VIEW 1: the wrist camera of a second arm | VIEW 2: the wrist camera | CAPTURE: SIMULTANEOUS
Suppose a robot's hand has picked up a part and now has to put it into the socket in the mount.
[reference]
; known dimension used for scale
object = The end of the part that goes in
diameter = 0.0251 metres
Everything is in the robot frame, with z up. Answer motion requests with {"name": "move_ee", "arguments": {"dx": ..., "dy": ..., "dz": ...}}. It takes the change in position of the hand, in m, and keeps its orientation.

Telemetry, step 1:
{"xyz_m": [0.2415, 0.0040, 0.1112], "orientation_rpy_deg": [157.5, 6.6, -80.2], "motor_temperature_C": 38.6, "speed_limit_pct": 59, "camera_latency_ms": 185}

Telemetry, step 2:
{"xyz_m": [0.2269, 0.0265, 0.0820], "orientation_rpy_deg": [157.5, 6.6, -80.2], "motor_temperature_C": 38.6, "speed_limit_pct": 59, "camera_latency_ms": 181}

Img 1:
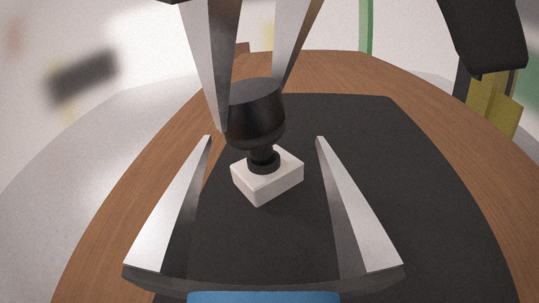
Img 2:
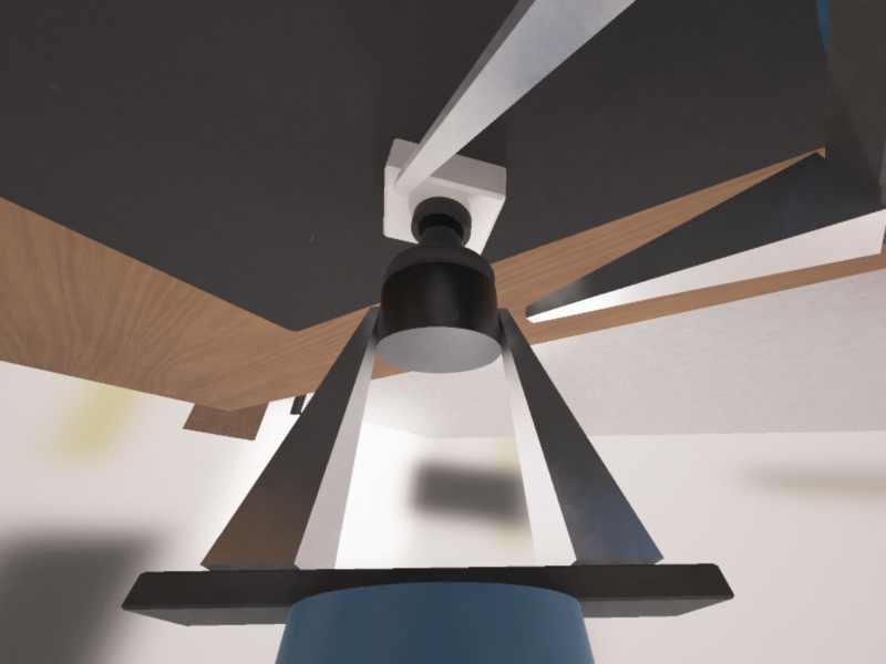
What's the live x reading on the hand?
0.2269
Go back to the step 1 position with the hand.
{"name": "move_ee", "arguments": {"dx": 0.0146, "dy": -0.0225, "dz": 0.0292}}
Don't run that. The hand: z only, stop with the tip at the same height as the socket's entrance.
{"name": "move_ee", "arguments": {"dx": 0.0000, "dy": 0.0000, "dz": -0.0039}}
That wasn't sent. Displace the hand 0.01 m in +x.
{"name": "move_ee", "arguments": {"dx": 0.0100, "dy": 0.0000, "dz": 0.0000}}
